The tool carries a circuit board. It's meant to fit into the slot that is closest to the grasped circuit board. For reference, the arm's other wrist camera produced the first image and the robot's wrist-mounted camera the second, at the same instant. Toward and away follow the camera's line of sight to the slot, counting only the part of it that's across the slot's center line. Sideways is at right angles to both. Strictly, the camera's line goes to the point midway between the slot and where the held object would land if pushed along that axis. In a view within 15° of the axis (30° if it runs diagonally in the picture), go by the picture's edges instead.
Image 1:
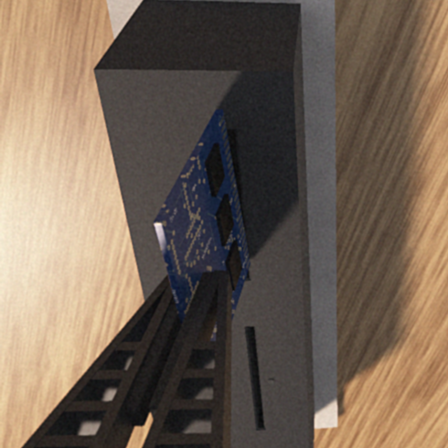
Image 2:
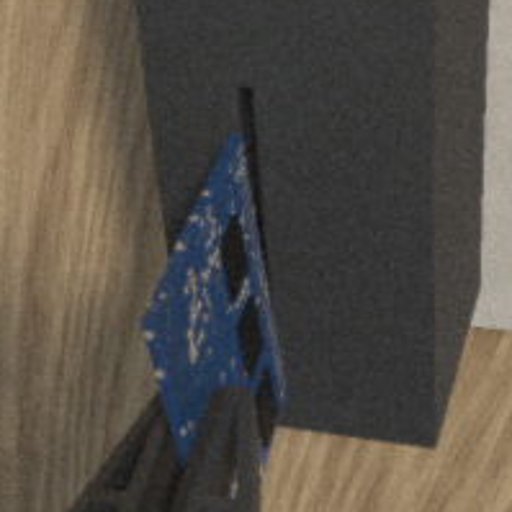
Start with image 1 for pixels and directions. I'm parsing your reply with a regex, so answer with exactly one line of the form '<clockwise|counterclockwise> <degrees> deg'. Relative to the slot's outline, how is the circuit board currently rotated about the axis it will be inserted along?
counterclockwise 4 deg
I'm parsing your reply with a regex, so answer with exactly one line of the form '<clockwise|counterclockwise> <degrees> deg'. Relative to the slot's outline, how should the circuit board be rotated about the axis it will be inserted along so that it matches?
clockwise 4 deg
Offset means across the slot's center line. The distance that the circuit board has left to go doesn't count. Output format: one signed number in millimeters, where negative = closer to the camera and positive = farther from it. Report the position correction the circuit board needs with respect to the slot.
6.2
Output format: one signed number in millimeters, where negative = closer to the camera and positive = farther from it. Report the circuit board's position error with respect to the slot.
-6.2
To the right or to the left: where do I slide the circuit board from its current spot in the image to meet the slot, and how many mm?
To the right, 1.8 mm
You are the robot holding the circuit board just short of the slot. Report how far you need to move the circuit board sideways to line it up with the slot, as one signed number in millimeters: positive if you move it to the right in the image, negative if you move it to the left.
+1.8 mm
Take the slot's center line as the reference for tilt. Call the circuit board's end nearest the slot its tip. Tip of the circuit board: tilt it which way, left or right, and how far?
6° to the left
